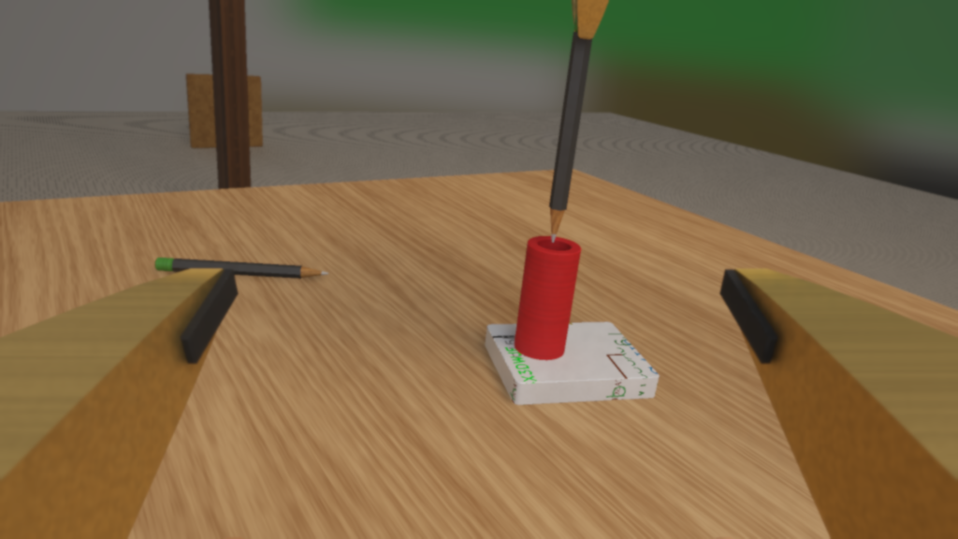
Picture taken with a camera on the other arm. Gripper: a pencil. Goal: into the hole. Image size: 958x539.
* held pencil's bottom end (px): [552, 242]
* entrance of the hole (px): [554, 244]
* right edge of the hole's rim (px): [571, 246]
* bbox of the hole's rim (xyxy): [537, 238, 571, 250]
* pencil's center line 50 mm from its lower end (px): [568, 132]
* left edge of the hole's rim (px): [537, 242]
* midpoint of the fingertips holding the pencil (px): [583, 38]
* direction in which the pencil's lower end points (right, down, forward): [-0.10, 0.93, 0.37]
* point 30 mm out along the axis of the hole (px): [563, 180]
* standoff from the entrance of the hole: 0.15 cm
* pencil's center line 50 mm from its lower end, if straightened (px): [568, 132]
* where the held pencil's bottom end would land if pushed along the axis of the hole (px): [552, 245]
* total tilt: 0 deg
